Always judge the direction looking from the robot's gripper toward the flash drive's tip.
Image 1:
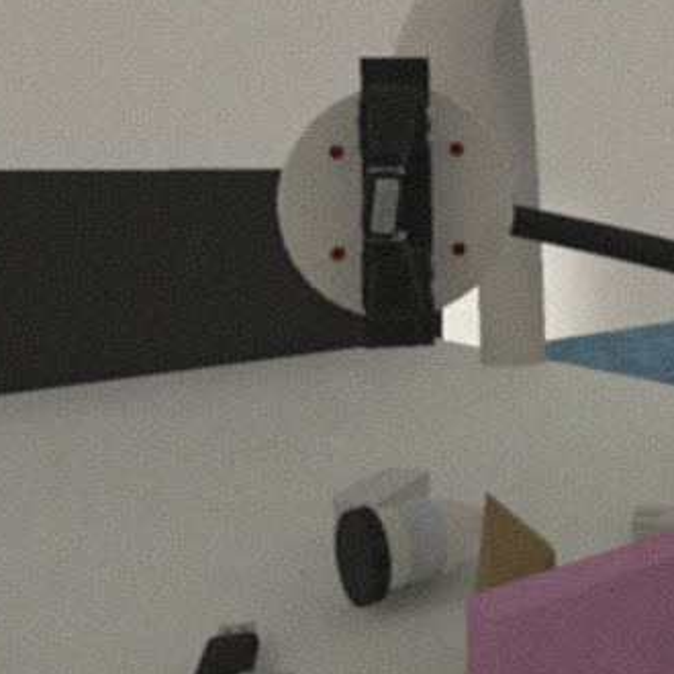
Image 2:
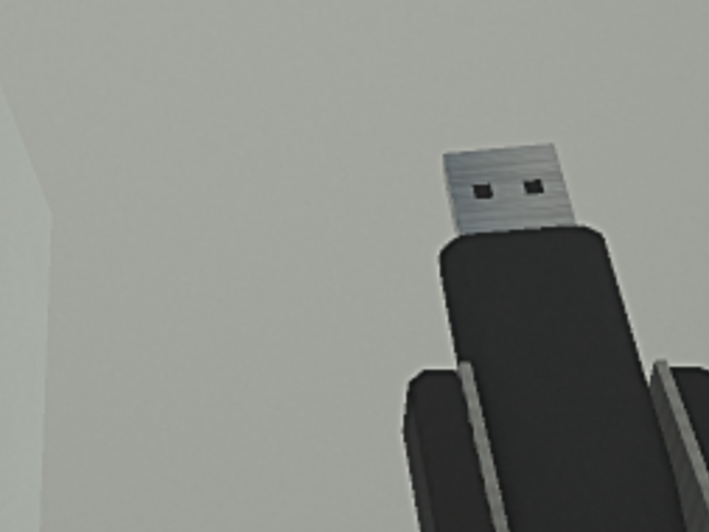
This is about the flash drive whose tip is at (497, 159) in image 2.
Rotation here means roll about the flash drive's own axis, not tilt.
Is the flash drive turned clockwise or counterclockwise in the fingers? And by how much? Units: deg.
Counterclockwise, 7°
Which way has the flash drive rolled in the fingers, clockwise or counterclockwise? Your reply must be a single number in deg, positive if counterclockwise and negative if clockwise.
7
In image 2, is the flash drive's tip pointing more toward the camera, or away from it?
Away
